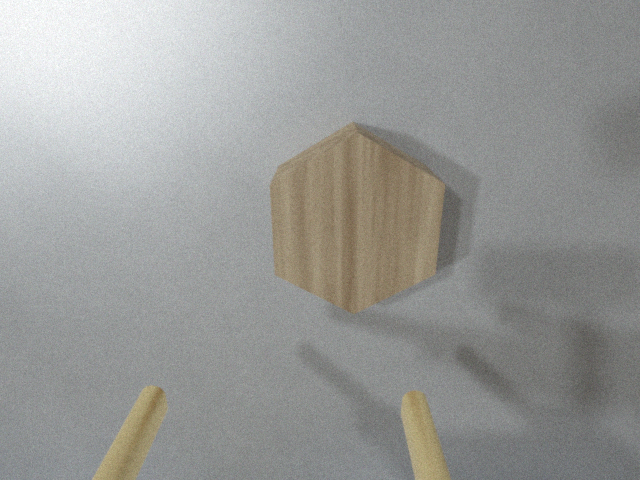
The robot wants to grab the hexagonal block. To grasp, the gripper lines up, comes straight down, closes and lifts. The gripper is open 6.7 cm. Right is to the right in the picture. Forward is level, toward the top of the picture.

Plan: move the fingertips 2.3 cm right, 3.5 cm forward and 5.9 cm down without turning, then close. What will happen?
It's held firmly, and lifts cleanly.
